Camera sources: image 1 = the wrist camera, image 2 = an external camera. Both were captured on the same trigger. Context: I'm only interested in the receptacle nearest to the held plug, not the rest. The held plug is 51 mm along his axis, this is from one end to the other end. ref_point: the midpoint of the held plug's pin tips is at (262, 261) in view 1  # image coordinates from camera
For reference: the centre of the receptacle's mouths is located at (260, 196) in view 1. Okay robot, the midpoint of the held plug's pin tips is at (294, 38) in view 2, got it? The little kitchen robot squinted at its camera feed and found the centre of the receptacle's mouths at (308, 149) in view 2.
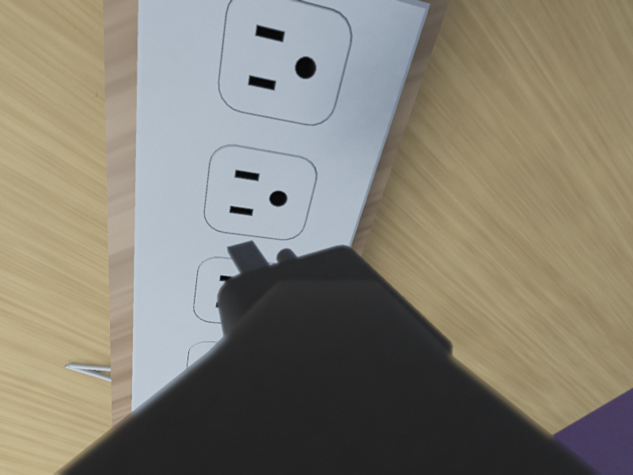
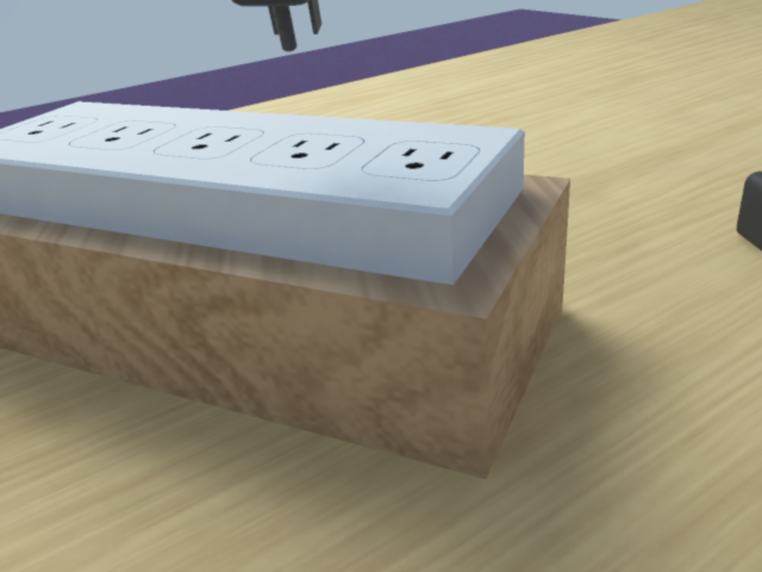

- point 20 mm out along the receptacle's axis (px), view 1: (261, 228)
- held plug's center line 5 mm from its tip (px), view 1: (269, 271)
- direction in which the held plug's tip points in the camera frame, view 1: [-0.45, -0.46, 0.77]
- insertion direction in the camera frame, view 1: [-0.13, -0.54, 0.83]
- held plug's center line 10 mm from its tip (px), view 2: (288, 8)
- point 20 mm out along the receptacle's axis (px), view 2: (300, 89)
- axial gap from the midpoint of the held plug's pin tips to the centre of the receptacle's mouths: 36 mm
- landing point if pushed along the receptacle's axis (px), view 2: (308, 149)
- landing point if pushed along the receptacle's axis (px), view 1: (259, 196)
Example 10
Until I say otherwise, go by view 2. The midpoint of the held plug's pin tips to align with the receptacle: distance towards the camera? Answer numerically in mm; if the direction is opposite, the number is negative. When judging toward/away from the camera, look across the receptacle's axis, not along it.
0
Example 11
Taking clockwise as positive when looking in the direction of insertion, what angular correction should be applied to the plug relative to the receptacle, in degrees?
14.2°
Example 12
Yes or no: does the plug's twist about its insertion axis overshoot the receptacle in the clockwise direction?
No
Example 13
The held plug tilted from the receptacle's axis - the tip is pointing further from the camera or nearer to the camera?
further
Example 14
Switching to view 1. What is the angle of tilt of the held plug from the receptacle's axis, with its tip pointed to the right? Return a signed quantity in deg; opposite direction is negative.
-18.8
